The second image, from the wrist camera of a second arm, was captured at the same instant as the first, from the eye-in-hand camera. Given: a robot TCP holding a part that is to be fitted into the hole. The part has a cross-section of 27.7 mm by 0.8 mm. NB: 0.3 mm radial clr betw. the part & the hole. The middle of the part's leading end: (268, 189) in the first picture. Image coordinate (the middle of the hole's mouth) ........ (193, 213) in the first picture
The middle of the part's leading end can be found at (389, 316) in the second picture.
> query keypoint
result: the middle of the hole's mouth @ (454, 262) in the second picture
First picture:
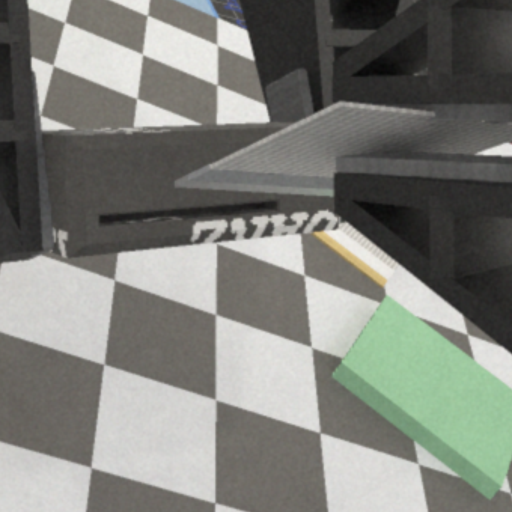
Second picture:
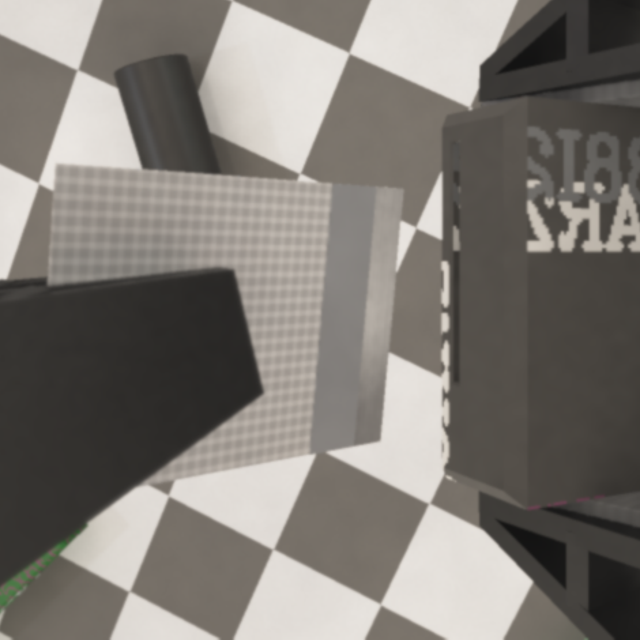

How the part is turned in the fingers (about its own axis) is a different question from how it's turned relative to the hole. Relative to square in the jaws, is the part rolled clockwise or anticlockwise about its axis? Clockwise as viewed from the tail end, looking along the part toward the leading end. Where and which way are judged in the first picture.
clockwise
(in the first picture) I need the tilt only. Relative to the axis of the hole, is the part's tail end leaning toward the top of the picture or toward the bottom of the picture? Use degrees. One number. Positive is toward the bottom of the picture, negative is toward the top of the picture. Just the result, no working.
-15.5
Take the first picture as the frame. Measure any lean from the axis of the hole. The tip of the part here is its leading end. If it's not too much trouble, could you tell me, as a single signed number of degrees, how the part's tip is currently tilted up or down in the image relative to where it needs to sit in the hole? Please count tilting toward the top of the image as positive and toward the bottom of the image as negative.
-15.5°
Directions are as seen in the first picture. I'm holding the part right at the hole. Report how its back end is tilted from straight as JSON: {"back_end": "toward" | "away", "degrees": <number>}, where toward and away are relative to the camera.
{"back_end": "toward", "degrees": 4.0}
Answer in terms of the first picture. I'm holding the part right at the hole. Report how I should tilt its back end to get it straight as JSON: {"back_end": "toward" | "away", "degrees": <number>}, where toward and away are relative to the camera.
{"back_end": "away", "degrees": 4.0}
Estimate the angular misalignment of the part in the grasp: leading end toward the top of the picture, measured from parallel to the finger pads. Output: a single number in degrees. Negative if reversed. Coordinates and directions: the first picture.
-16.0
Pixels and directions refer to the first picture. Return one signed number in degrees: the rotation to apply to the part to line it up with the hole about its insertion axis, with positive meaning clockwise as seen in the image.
-6.8
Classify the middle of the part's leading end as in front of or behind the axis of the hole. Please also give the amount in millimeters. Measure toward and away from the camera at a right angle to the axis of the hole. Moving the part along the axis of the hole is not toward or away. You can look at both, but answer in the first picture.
5 mm behind
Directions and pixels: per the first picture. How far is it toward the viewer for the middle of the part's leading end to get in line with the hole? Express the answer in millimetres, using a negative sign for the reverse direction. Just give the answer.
5
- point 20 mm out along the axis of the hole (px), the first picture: (268, 228)
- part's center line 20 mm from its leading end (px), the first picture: (351, 156)
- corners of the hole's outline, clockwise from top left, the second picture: (451, 142), (458, 140), (458, 383), (451, 382)
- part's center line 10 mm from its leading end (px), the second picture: (319, 320)
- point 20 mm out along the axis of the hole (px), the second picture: (297, 263)
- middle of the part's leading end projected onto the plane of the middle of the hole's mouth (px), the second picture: (472, 312)
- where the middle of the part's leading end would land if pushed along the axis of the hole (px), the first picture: (228, 183)
